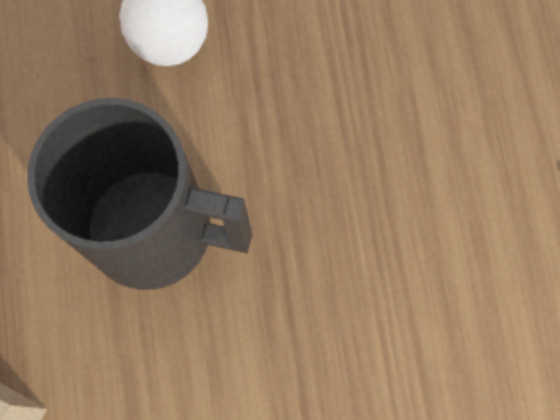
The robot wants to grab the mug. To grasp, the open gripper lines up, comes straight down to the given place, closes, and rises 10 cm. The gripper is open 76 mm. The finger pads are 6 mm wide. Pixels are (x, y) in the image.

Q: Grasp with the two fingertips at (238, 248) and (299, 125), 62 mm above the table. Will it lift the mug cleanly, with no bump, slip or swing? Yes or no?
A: No
